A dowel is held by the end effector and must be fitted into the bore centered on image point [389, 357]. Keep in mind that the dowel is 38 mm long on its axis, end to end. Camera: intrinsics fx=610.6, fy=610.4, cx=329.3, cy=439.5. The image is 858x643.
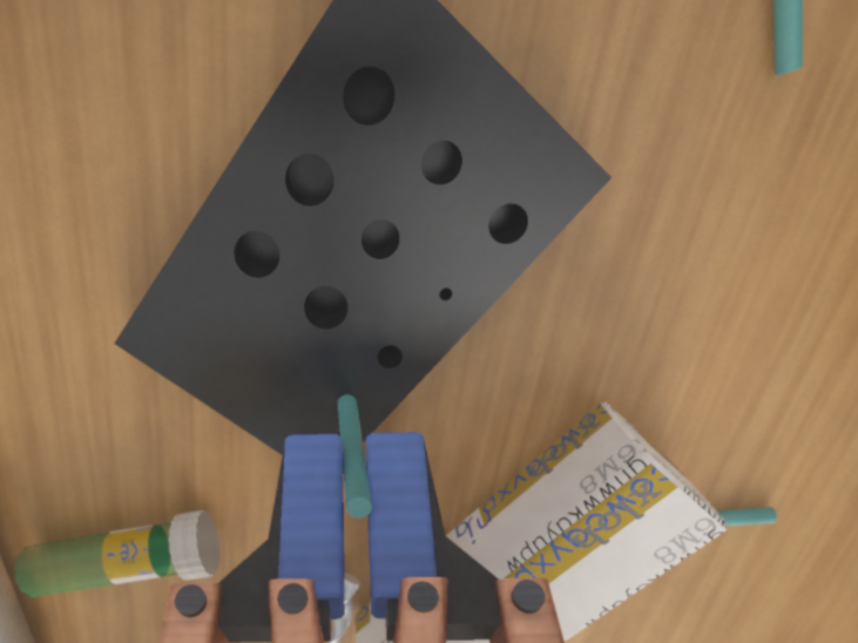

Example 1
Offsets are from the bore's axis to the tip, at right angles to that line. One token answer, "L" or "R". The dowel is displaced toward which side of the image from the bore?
L

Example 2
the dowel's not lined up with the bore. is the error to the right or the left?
to the left

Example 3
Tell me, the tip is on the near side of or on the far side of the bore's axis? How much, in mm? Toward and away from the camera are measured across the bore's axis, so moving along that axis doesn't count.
9 mm to the far side

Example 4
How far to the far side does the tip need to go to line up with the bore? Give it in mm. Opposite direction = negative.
-9

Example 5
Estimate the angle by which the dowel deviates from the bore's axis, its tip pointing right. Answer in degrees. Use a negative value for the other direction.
-3

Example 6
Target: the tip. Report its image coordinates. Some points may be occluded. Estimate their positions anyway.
(347, 403)

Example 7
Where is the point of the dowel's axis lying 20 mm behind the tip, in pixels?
(352, 450)

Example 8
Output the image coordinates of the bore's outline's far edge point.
(390, 368)

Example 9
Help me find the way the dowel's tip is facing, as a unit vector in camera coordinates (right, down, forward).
[-0.02, -0.49, 0.87]

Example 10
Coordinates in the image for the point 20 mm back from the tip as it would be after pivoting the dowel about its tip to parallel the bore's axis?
(347, 451)

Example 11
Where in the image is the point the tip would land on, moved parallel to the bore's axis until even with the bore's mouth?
(347, 400)

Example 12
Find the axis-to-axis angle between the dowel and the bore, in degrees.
3
